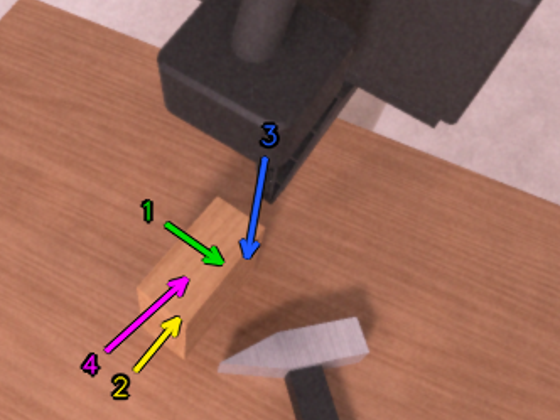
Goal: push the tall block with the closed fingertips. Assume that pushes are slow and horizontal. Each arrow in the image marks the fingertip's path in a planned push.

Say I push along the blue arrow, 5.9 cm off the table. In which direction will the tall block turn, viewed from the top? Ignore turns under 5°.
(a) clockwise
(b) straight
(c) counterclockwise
a
